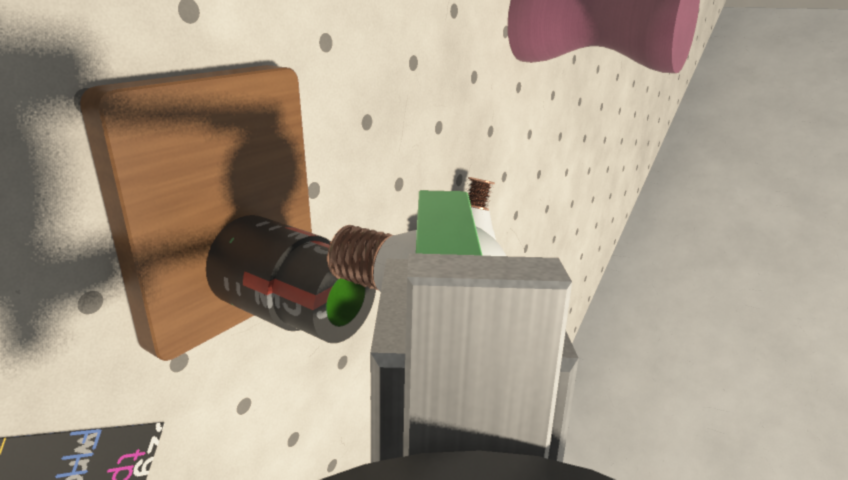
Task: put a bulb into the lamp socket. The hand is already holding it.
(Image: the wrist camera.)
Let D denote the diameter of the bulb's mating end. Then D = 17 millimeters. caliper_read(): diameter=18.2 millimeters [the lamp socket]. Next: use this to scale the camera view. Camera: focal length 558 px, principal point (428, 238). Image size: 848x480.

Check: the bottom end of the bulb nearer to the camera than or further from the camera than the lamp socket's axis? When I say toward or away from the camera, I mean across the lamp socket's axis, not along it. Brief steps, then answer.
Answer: Leading end at (344, 250), lamp socket at (346, 299)
Gap along the axis ≈ 1.9 mm
Pushed straight in, it lands at (339, 249)
Its miss has a component of 24.4 px nearer to the camera
Scale that way ≈ 2.03 px/mm
Offset = 24.4 / 2.03 = 12.0 mm
Answer: Nearer
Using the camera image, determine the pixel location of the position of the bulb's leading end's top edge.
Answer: (352, 226)
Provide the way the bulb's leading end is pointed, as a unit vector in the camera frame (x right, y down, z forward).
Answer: [-0.86, -0.21, 0.46]
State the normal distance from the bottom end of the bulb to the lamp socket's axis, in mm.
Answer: 18.2
